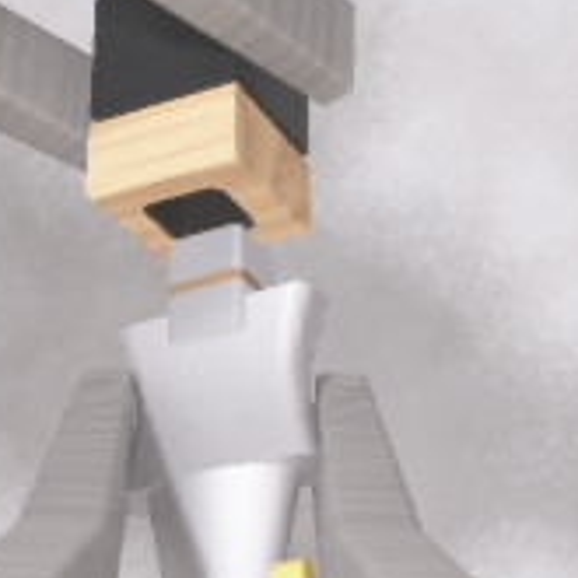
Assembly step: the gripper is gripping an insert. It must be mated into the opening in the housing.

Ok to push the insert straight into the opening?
No. Swing the insert's tail end 3° farther from the camera, pivoting on its leading end. Shift the insert 2 mm left and 9 mm farther from the camera. Then push it straight in.
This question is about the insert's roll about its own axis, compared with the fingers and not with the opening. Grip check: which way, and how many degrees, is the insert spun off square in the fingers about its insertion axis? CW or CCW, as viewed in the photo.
CCW 28°
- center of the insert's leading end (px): (222, 252)
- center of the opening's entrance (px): (199, 217)
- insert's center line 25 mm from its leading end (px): (223, 537)
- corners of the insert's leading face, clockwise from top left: (164, 242), (240, 220), (279, 261), (204, 282)
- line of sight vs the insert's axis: 58°
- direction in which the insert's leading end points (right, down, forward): [-0.01, -0.89, 0.46]
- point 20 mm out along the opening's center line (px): (195, 426)
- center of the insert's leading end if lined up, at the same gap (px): (198, 303)
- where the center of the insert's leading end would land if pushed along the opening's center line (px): (223, 162)
